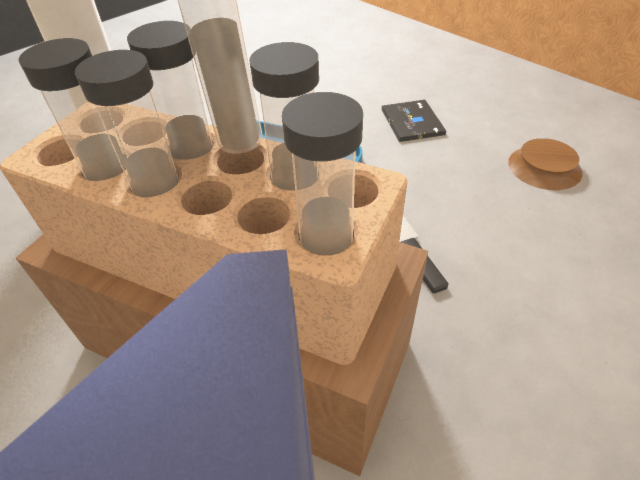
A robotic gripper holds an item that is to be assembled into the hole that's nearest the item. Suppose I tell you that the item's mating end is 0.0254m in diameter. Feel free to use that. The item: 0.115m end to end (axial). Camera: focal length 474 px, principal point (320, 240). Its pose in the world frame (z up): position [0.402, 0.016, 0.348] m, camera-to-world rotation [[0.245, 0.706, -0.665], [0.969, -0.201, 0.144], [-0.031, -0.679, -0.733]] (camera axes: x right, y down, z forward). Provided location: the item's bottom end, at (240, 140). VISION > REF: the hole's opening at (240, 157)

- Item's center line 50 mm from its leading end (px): (220, 55)
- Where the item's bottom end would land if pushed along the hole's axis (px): (242, 148)
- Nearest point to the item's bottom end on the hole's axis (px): (238, 149)
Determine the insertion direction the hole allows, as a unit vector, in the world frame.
[0.00, 0.00, -1.00]
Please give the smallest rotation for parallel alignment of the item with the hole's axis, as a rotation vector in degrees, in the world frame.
[-2, 0, 0]
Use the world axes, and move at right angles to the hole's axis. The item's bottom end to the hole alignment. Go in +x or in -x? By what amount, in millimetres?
+x, 7 mm
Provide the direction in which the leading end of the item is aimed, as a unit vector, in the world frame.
[0.00, 0.04, -1.00]
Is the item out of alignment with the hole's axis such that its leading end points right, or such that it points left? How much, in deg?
Right, 2 deg
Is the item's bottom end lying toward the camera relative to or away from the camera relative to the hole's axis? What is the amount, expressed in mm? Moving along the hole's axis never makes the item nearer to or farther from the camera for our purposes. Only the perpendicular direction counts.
Away, 7 mm
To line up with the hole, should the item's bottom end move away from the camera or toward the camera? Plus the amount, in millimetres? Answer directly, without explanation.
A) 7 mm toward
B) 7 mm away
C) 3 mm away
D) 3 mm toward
A
